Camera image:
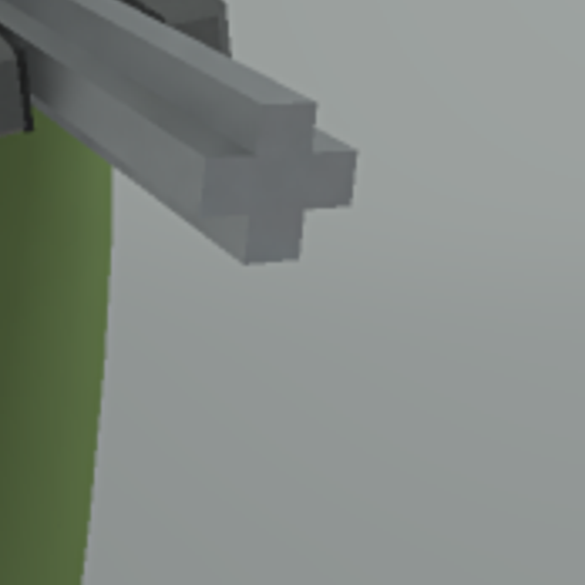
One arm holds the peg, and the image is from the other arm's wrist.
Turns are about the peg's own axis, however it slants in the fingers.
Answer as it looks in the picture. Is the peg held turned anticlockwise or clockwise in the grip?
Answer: clockwise
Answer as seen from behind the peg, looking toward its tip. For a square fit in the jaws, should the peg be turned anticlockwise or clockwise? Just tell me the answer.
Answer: clockwise
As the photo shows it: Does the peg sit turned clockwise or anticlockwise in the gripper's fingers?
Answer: clockwise
